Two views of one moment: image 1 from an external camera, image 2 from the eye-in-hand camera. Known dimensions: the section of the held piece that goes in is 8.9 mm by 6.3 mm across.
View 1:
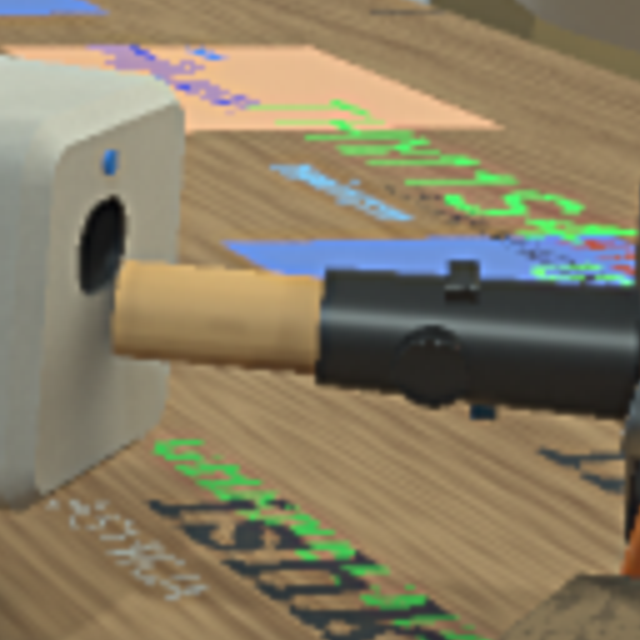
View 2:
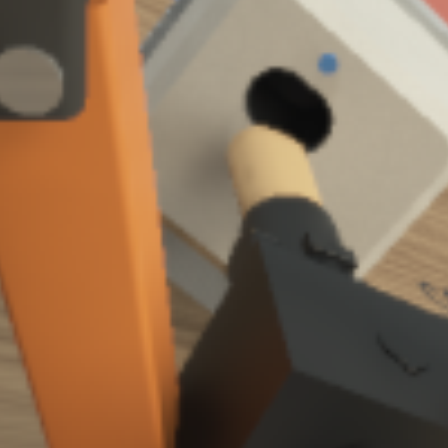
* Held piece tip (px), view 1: x=119, y=308
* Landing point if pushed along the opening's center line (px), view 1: x=103, y=305
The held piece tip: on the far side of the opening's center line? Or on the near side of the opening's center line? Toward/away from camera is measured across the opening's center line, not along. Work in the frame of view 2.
Far side
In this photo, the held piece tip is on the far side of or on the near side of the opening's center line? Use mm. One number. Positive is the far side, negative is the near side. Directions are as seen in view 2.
4.8
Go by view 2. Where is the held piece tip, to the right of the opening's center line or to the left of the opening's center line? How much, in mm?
Left, 1.4 mm
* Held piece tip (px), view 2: x=266, y=157
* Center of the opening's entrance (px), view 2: x=288, y=112
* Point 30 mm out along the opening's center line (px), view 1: x=492, y=307
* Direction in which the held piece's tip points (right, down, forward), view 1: [-0.97, -0.07, 0.22]
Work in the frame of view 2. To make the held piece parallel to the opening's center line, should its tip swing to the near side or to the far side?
Far side
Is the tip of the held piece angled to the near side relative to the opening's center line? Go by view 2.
Yes
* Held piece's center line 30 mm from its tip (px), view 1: x=524, y=344
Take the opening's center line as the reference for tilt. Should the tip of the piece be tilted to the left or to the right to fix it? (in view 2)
The tip should be tilted to the right.
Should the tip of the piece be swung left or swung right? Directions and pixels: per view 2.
It should be swung right.
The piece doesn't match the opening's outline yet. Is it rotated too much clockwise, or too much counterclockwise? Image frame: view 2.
It's rotated too much counterclockwise.
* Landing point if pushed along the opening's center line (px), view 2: x=267, y=153
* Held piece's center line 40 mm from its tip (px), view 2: x=332, y=386
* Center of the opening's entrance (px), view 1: x=102, y=245
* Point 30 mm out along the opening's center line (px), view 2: x=269, y=222
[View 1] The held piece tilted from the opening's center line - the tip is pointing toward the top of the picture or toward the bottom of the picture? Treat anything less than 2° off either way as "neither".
Down
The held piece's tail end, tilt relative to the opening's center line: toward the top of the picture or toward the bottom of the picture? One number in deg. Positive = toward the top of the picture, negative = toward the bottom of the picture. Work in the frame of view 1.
4
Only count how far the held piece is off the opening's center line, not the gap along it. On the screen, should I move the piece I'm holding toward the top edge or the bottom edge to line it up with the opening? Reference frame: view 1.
top
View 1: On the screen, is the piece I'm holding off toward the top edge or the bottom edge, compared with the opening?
bottom
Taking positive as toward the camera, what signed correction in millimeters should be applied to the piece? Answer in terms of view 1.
+2.2 mm
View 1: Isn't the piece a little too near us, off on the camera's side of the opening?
No
